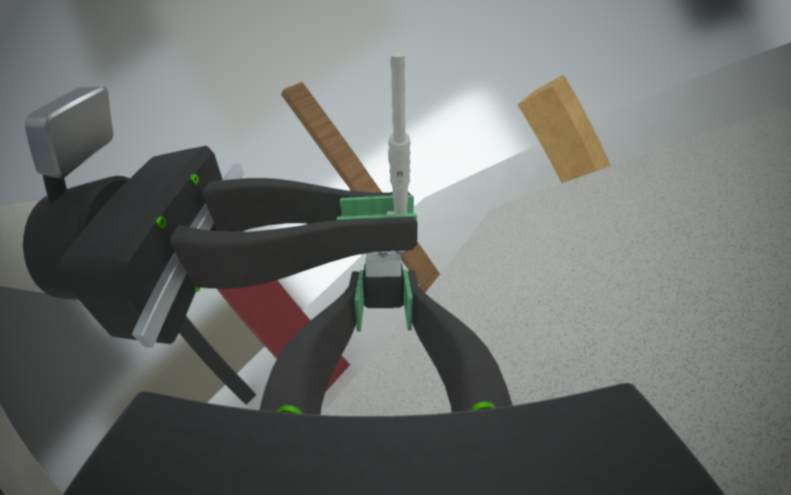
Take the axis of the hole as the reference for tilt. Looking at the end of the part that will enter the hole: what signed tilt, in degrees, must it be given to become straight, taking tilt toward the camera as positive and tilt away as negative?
19.9°
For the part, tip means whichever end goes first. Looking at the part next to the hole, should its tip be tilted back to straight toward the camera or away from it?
Its tip should be tilted back toward the camera.
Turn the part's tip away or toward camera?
toward
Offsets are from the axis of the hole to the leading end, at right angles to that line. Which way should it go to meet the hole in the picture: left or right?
Left
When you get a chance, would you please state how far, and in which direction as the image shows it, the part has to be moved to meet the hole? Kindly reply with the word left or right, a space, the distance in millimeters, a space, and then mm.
left 8.2 mm
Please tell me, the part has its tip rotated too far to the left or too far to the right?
Too far to the right.
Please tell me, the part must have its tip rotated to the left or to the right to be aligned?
To the left.
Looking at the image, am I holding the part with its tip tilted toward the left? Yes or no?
No
